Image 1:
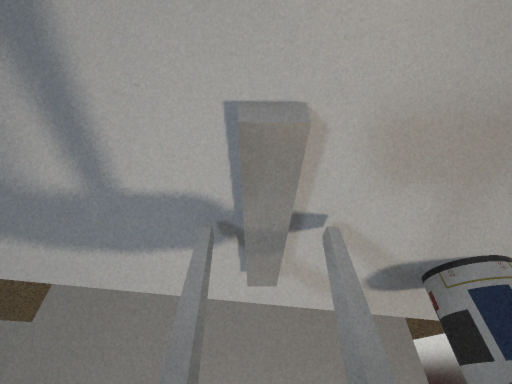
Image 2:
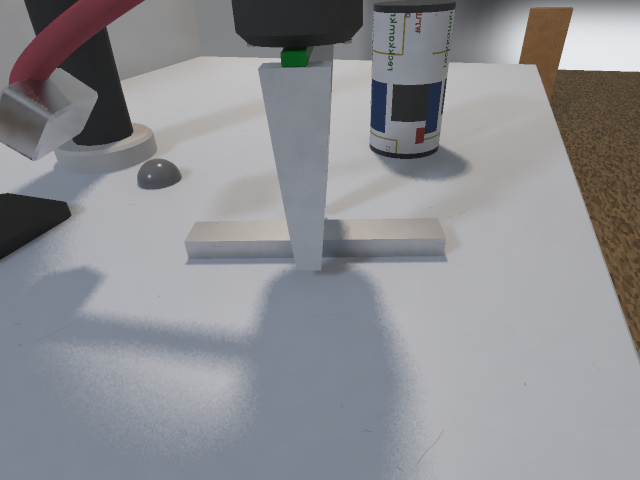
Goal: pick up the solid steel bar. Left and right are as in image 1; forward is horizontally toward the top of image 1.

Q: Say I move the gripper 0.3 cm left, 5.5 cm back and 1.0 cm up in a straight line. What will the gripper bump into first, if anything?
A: Nothing
